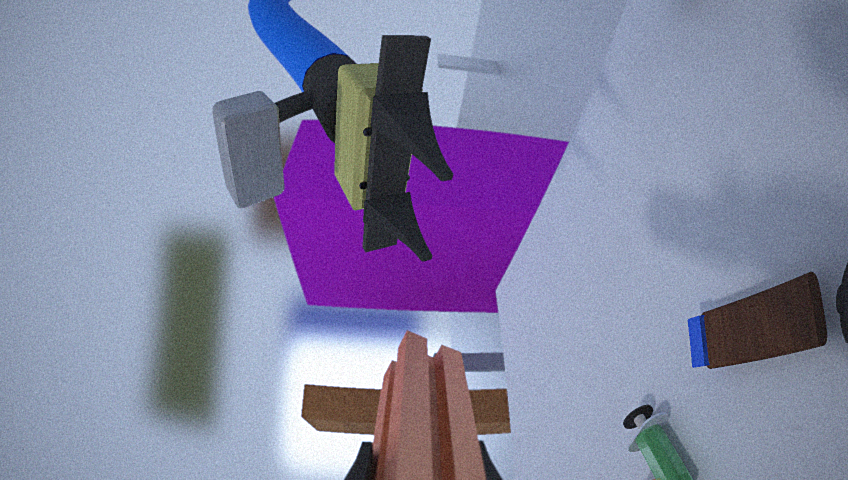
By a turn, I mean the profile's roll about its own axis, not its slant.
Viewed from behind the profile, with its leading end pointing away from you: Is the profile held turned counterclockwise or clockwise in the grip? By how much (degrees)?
Clockwise, 26°
